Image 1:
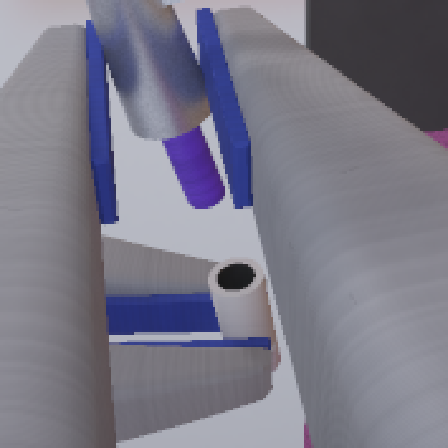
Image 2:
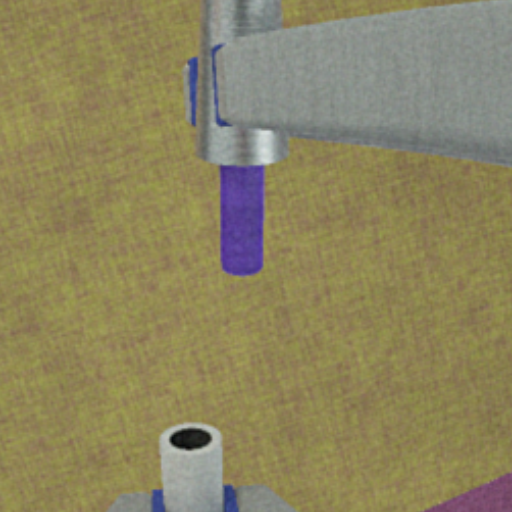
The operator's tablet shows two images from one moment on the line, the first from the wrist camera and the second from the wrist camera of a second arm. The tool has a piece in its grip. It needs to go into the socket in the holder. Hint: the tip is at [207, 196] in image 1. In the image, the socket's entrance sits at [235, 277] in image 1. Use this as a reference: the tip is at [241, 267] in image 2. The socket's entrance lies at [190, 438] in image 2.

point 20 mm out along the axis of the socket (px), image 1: [214, 186]
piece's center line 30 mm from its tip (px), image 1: [133, 16]
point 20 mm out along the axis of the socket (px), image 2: [184, 306]
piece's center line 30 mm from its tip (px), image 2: [241, 30]
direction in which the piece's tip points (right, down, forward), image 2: [0.02, 0.88, 0.47]
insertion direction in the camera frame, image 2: [0.04, 0.93, 0.36]
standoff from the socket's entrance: 25.0 mm
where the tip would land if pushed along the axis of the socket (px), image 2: [244, 435]
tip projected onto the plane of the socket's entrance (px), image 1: [235, 312]

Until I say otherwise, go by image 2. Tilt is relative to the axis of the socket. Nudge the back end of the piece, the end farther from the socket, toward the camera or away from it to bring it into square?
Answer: Away from it

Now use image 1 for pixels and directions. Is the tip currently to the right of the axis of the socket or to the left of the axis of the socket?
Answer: left

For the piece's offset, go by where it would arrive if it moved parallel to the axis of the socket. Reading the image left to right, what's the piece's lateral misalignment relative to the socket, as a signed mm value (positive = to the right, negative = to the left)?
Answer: -1.3 mm
